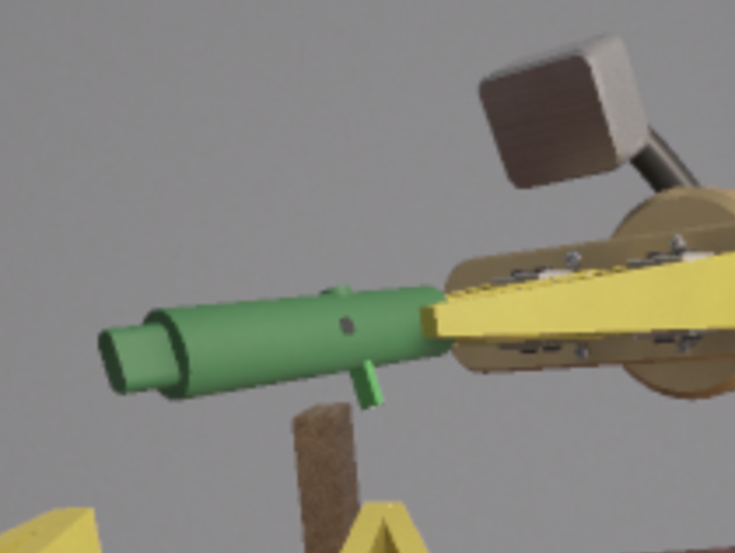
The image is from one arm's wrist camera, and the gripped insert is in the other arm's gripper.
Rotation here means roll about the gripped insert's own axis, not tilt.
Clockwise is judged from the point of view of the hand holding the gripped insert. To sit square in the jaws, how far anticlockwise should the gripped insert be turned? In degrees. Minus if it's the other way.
12.9

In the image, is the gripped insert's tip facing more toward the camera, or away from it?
Toward
